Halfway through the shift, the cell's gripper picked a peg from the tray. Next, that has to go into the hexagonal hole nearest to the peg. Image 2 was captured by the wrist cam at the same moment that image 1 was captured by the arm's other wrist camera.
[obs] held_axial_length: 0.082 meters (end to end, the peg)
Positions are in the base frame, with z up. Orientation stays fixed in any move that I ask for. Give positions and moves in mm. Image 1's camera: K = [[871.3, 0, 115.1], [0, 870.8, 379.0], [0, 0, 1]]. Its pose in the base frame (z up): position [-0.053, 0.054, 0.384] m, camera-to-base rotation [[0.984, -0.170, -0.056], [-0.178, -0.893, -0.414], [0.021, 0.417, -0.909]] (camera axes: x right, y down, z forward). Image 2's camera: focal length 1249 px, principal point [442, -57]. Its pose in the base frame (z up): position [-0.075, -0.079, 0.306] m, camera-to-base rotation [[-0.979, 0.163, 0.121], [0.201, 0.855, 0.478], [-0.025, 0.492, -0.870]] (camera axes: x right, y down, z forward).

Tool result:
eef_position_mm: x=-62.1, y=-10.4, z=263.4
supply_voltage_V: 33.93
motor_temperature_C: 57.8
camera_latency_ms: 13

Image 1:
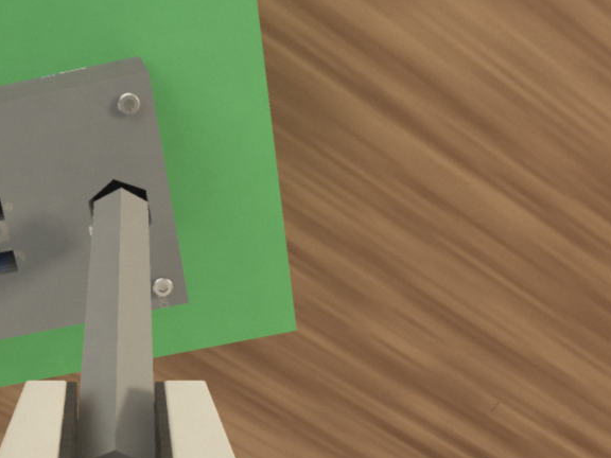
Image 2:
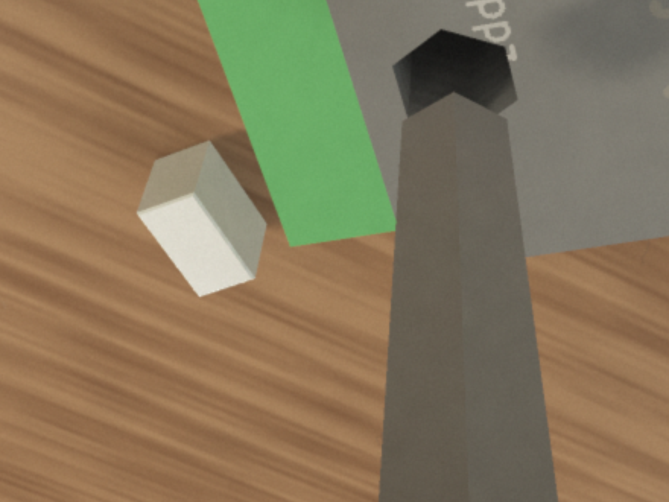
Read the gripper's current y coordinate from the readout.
-10.4 mm
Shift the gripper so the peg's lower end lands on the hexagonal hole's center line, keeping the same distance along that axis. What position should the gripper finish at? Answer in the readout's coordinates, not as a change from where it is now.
x=-62.3, y=-12.0, z=263.4
